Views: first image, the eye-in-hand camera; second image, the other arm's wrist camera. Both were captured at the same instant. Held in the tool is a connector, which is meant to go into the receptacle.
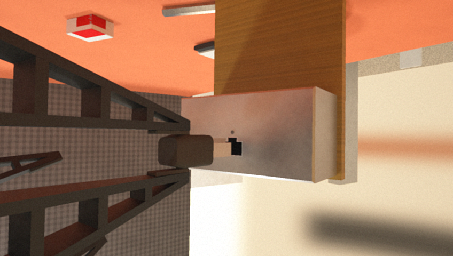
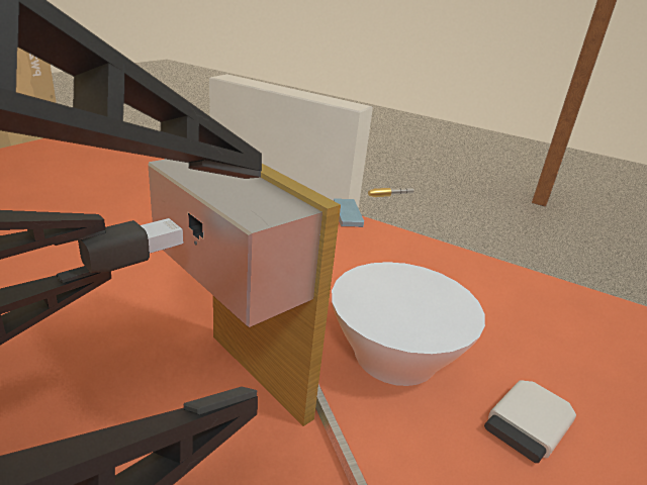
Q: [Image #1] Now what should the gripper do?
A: It's lined up and straight, so slide it straight in.
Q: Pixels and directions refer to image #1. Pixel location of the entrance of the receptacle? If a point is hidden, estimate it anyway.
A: (232, 148)
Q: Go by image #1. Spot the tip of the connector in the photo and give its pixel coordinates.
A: (221, 148)
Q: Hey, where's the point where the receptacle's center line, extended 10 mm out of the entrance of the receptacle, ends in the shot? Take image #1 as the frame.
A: (221, 149)
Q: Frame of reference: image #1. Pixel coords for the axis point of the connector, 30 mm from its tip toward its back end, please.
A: (179, 150)
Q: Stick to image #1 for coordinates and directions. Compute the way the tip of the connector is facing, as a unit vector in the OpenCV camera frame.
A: [0.59, 0.03, 0.81]
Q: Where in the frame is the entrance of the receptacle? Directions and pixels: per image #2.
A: (195, 225)
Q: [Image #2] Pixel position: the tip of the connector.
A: (176, 230)
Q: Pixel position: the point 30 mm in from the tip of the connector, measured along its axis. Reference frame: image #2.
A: (103, 250)
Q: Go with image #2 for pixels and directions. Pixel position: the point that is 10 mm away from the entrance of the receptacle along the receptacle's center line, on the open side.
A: (173, 231)
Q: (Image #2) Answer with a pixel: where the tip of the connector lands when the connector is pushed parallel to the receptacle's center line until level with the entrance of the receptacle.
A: (195, 225)
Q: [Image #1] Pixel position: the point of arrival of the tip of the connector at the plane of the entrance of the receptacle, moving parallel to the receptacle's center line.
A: (232, 148)
